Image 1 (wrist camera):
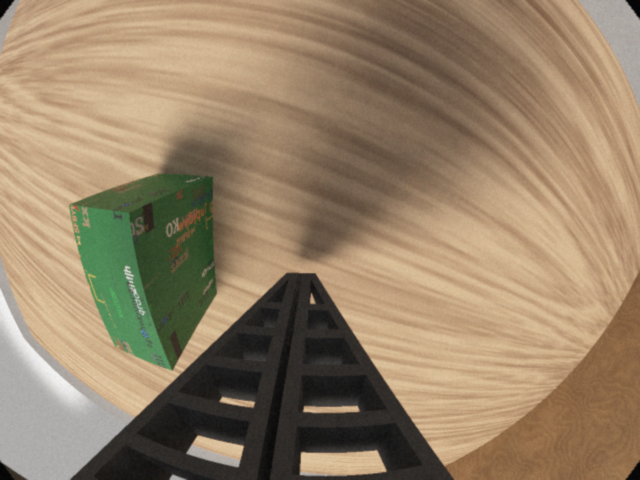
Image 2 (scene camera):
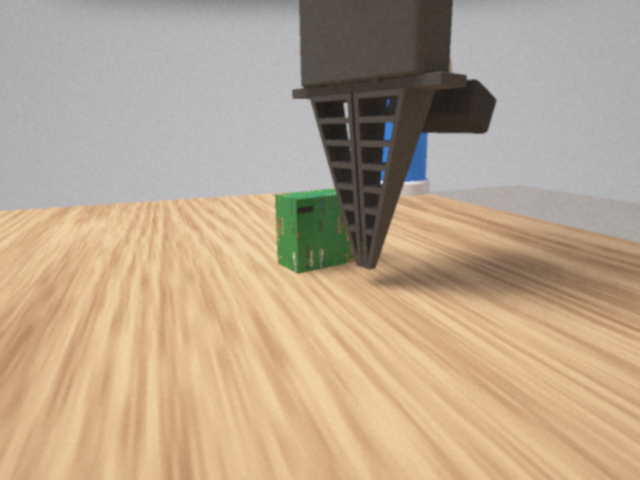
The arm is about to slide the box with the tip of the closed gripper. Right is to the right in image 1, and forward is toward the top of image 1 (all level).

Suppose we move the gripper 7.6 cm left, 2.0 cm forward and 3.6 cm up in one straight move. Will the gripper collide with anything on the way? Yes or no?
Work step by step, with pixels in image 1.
Path of the gripper's tip: (301, 278) to (88, 270)
Height above the table: 1.2 cm to 4.7 cm
After 3.3 cm, a finger hits the box at (147, 306).
Answer: Yes
